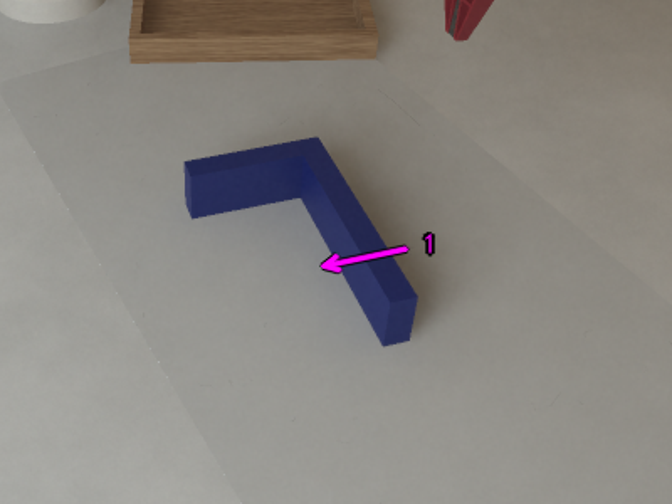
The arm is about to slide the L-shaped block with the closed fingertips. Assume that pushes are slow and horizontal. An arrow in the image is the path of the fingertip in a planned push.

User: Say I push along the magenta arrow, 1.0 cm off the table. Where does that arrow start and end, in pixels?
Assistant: From (405, 249) to (324, 266)

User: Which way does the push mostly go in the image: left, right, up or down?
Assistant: left

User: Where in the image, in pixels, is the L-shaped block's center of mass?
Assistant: (311, 214)

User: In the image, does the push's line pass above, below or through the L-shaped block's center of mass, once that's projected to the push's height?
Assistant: Below it

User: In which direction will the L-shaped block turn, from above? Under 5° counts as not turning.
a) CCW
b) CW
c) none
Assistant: b
